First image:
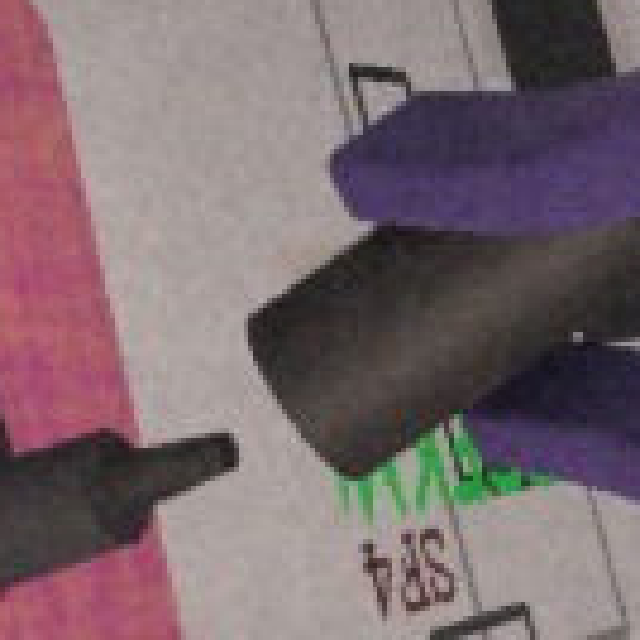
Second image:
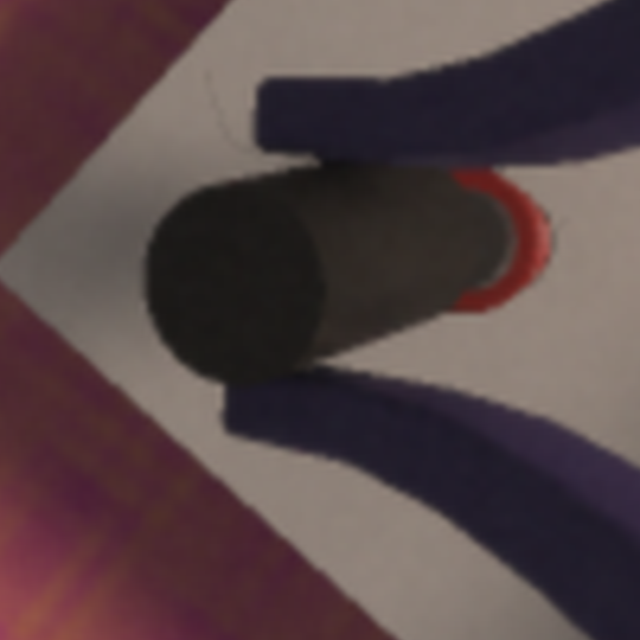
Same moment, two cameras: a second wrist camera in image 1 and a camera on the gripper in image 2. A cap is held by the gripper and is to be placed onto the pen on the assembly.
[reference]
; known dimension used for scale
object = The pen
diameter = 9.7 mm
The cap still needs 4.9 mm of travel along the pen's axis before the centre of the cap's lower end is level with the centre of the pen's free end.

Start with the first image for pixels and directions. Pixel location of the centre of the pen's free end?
[228, 450]
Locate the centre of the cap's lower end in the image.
[302, 399]
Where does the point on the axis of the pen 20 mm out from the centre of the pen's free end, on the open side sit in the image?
[467, 372]
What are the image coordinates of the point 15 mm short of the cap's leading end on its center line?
[470, 284]
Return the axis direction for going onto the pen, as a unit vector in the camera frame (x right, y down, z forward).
[-0.90, 0.31, 0.30]
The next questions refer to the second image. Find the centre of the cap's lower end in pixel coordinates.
[397, 236]
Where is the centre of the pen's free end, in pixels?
[452, 240]
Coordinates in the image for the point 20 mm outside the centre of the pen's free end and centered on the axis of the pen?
[438, 240]
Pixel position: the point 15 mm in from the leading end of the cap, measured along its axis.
[315, 260]
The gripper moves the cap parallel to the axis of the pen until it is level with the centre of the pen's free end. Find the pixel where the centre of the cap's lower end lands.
[401, 236]
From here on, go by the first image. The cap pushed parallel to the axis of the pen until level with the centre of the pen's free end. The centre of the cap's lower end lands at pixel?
[246, 418]
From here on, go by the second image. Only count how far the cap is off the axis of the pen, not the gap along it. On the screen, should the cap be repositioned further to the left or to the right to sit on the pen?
It should be repositioned further to the right.
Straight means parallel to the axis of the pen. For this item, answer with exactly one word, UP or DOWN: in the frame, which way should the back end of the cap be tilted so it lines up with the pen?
UP
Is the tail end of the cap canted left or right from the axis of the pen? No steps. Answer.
left
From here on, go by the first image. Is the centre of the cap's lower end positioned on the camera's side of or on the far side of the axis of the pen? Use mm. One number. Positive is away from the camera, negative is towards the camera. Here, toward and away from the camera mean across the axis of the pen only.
4
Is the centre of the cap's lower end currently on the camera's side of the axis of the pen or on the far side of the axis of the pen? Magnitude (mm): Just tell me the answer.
4 mm to the far side
